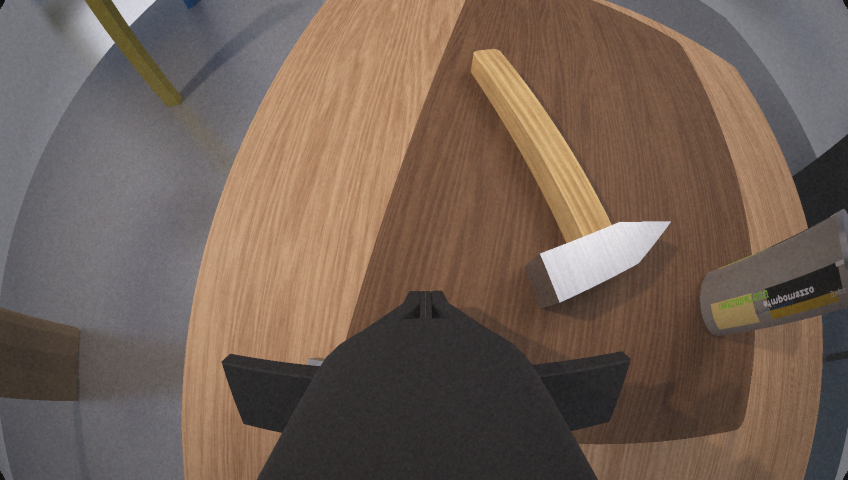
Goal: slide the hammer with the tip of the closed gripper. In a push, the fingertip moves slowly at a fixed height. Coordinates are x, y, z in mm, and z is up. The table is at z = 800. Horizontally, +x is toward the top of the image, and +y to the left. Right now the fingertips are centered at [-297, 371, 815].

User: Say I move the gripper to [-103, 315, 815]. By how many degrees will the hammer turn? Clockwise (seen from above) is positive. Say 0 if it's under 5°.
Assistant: 9

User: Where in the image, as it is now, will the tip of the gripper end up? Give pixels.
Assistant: [492, 58]

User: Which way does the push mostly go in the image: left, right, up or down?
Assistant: up
